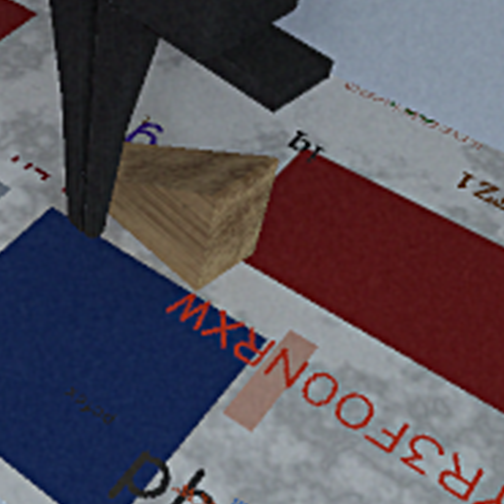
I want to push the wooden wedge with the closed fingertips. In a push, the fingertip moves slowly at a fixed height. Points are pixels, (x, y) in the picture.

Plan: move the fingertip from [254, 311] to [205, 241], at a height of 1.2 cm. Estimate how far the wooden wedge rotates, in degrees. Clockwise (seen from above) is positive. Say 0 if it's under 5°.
0
